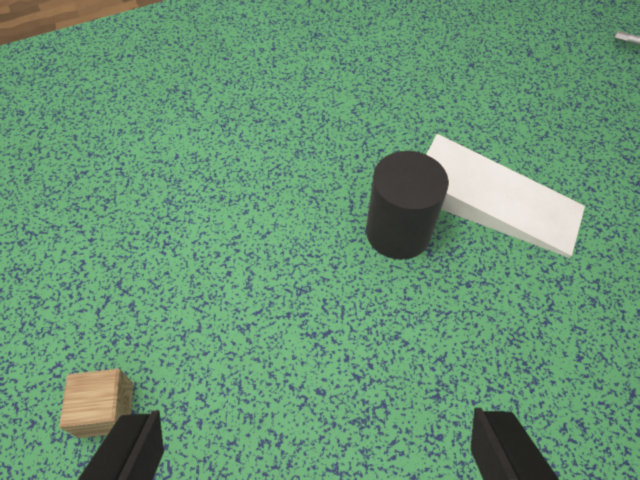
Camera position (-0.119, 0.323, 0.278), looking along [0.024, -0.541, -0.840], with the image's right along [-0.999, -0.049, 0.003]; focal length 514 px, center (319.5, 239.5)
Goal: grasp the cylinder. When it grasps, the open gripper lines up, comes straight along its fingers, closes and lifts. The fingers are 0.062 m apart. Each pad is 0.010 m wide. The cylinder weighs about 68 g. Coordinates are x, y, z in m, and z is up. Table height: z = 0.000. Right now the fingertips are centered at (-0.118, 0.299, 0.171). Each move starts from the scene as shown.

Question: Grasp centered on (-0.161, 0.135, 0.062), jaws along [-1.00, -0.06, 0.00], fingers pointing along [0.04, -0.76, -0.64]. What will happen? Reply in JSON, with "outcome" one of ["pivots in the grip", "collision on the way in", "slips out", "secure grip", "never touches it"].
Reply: {"outcome": "never touches it"}

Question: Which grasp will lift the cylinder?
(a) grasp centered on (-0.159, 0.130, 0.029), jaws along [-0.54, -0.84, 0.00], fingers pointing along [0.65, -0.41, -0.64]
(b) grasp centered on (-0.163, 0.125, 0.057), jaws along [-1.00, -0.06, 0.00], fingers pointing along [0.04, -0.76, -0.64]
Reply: (a)

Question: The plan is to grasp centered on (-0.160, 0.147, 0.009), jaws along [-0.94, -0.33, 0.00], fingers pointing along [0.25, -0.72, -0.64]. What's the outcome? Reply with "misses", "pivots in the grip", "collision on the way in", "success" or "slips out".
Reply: success

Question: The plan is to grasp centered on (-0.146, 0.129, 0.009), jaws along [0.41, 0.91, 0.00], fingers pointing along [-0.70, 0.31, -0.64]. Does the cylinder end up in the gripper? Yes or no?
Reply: No

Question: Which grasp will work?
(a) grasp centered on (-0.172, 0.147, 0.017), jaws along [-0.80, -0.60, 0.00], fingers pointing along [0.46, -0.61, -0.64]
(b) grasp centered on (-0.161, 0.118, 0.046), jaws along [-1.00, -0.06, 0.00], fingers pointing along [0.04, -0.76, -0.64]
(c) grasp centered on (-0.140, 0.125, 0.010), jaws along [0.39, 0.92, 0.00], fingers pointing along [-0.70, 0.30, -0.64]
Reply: (b)

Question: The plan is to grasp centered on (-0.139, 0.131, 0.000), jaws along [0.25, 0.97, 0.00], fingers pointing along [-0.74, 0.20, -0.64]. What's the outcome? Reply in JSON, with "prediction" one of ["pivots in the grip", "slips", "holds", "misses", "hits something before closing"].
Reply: {"prediction": "hits something before closing"}

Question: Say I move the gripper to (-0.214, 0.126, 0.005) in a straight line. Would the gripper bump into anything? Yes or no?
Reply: Yes
